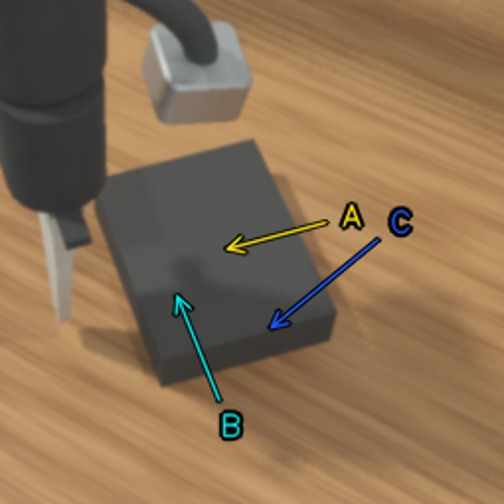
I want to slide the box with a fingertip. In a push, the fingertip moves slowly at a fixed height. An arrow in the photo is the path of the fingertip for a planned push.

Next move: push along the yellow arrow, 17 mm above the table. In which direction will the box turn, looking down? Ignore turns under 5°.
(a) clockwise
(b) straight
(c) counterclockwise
b
